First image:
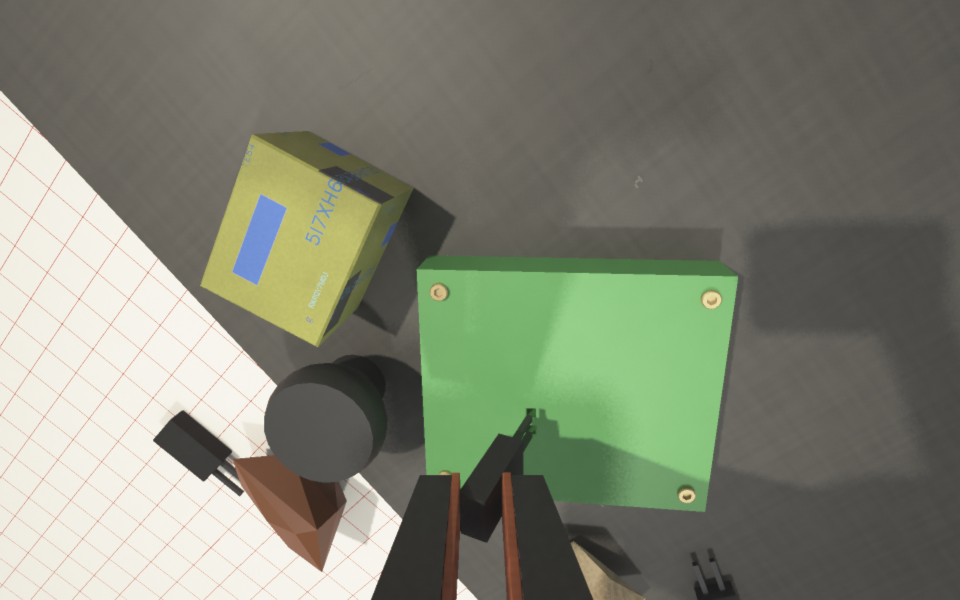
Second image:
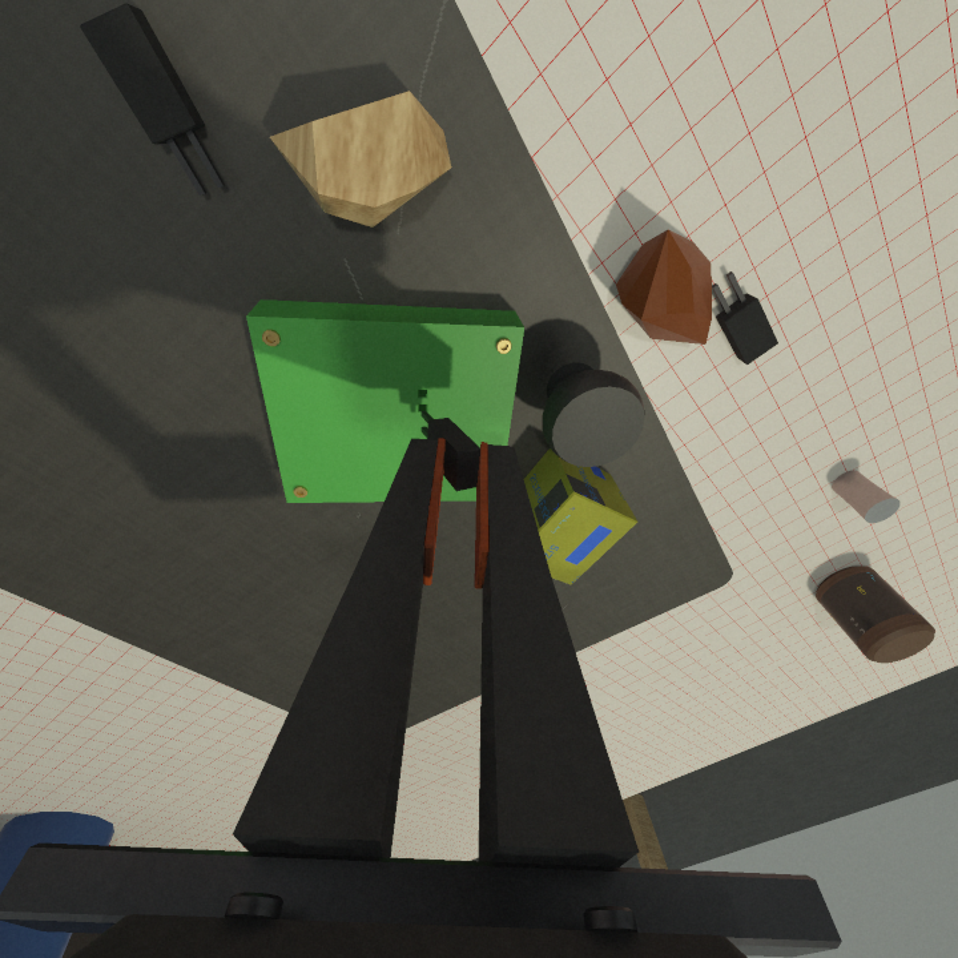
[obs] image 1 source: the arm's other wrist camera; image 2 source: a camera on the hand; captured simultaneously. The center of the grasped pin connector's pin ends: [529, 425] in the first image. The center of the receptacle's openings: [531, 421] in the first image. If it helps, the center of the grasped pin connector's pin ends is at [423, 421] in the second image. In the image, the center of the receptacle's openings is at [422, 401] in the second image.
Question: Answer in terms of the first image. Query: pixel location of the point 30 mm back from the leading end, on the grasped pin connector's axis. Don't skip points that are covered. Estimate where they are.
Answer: [477, 511]
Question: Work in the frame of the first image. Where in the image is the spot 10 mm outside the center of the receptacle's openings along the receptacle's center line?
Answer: [529, 442]
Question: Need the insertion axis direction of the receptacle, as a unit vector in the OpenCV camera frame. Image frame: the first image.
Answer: [0.12, -0.31, 0.94]
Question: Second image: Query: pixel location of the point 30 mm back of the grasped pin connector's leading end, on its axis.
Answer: [464, 466]
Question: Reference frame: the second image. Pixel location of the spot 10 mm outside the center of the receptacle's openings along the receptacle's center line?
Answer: [423, 417]
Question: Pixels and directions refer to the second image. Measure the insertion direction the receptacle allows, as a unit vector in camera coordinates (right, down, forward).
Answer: [-0.11, -0.60, 0.79]
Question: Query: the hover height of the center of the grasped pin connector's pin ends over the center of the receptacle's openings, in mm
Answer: 7 mm
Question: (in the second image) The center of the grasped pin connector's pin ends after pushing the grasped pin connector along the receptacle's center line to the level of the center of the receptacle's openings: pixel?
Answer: [422, 409]
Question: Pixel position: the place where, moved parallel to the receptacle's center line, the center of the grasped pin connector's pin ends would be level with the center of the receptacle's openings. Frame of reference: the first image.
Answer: [530, 411]
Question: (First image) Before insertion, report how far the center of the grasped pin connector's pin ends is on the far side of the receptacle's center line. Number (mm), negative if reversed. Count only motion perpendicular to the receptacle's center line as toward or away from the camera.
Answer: -3
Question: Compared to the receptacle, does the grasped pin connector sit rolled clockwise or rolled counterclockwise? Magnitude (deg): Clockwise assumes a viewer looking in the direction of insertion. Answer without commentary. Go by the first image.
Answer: 0 degrees
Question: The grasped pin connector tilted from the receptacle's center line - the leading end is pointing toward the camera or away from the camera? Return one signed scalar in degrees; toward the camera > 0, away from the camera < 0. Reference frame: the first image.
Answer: +8
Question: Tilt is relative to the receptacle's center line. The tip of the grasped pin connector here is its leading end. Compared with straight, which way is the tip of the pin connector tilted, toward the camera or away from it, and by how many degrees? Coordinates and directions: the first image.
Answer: Toward the camera, 8°
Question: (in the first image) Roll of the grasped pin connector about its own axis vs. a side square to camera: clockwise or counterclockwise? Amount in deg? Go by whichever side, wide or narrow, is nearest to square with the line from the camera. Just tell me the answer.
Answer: counterclockwise, 25 degrees
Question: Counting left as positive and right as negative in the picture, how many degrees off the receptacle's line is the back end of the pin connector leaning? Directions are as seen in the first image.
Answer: 18°
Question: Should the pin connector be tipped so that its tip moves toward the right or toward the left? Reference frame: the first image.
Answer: Its tip should move toward the left.
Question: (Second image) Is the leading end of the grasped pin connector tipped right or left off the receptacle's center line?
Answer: left
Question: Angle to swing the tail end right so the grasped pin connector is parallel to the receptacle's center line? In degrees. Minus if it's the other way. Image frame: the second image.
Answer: -19
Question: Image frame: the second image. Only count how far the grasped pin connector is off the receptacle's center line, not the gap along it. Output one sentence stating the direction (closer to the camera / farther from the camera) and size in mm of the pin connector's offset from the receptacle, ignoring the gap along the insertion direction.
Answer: The pin connector is 3 mm farther from the camera.
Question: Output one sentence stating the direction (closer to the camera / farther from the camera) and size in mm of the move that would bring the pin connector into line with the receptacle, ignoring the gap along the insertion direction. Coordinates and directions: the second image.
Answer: Move it 3 mm closer to the camera.
